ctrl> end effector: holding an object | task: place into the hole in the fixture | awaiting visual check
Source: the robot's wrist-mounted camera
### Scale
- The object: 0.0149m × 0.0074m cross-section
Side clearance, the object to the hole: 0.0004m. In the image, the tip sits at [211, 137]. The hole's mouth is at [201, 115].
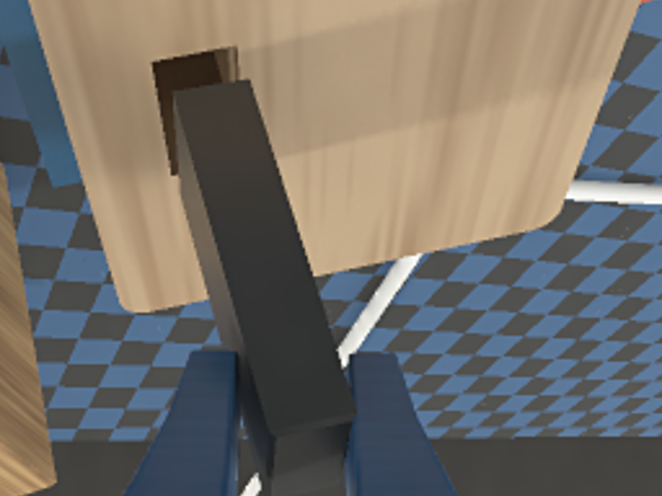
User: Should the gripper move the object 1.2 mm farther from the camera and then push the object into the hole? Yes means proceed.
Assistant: No. That move goes the wrong way. Turn the object 3° counterclockwise, as seen from its tail end. Shift the object 1.2 mm closer to the camera. Then guide it straight in.
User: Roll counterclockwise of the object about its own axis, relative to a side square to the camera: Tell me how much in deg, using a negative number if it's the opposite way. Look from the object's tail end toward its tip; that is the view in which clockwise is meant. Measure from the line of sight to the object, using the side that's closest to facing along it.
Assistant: -10
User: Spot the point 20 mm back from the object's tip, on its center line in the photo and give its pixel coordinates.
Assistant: [260, 302]
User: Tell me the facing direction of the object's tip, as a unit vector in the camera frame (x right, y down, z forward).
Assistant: [-0.25, -0.90, 0.36]
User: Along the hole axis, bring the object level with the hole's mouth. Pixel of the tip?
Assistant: [207, 122]
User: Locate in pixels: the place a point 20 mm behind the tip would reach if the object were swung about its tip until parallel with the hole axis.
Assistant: [256, 300]
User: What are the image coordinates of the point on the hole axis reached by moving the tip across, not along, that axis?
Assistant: [206, 130]
